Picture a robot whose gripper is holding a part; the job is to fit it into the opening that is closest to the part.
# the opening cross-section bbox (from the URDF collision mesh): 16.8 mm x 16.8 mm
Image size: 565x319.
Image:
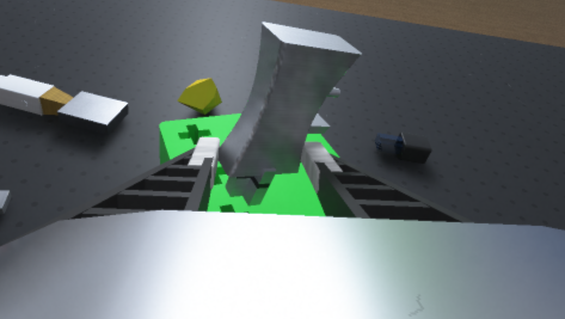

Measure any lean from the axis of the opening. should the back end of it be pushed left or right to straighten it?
left
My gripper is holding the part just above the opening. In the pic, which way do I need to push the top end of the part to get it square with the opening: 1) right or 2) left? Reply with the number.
2
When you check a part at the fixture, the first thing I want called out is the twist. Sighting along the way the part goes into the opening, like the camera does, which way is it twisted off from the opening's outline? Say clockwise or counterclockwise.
counterclockwise
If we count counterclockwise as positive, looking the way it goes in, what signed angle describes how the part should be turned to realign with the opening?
-5°
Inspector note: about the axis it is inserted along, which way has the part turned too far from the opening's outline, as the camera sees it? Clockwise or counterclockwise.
counterclockwise
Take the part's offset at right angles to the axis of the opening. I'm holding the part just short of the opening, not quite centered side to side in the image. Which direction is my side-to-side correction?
Leftward.
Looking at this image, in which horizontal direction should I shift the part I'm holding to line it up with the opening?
To the left.
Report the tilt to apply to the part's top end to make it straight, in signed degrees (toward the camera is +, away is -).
+5°
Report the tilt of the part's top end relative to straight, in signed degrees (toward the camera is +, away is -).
-5°
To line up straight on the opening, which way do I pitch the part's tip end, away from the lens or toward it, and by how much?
Away from the lens, 5°
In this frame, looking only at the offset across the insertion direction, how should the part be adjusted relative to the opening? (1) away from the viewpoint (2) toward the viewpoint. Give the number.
2
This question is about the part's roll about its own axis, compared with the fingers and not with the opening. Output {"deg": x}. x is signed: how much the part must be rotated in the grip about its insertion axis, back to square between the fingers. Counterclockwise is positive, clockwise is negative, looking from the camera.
{"deg": -27}
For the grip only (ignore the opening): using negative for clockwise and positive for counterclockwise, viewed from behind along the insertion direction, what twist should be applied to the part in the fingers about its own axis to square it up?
-27°
